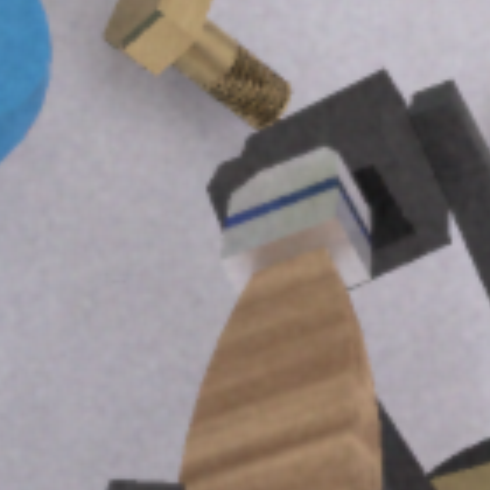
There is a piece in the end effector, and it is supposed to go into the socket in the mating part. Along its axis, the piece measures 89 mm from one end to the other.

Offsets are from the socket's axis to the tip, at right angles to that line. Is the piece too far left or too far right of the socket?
left

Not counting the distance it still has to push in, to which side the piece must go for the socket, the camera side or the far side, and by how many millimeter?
To the far side, 8.6 mm.

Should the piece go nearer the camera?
No

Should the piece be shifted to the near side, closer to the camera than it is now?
No

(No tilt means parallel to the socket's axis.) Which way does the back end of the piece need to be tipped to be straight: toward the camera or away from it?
The back end needs to be tipped toward the camera.

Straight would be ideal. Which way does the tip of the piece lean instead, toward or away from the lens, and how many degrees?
Toward the lens, 4°

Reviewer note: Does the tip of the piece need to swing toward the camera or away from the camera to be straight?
The tip needs to swing 4° away from the camera.

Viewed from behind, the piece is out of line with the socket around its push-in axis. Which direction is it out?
Clockwise

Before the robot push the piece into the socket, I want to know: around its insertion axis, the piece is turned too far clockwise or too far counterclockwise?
Too far clockwise

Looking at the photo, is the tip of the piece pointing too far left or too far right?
It's pointing too far left.

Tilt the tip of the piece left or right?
Right
